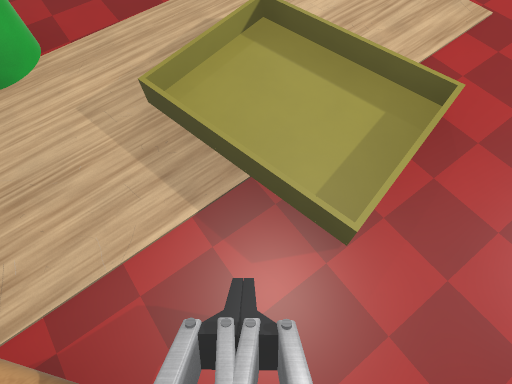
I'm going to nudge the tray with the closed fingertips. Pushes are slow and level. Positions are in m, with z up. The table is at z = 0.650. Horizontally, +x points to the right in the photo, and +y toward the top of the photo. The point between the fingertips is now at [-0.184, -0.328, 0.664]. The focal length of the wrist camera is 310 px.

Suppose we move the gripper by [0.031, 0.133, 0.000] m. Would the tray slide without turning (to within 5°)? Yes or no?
Yes

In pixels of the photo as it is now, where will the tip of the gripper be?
[289, 106]

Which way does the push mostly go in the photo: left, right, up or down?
up

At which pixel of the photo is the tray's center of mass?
[296, 99]

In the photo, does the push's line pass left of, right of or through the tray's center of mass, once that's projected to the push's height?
Through it
